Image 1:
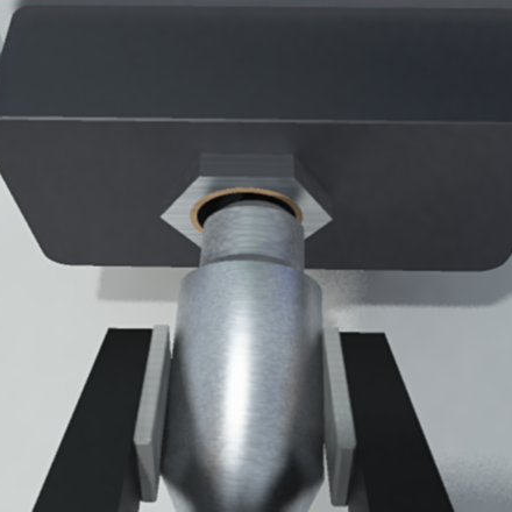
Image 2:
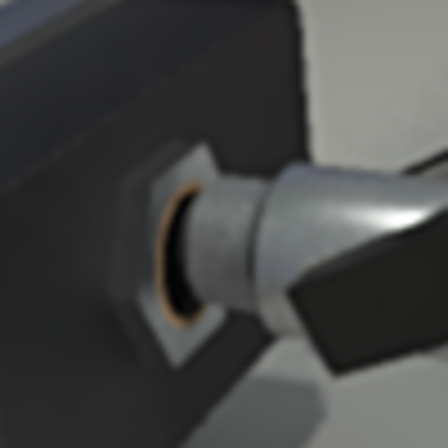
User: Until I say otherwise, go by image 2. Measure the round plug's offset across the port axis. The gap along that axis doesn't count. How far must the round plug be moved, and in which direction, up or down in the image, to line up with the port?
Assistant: 2.5 mm down

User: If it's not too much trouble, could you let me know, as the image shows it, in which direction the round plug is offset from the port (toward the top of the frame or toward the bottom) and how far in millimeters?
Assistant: Toward the top of the frame, 2.5 mm

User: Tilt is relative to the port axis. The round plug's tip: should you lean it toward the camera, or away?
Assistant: toward

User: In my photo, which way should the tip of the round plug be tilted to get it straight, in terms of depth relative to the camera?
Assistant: Toward the camera

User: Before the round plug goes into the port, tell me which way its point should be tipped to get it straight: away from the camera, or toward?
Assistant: Toward
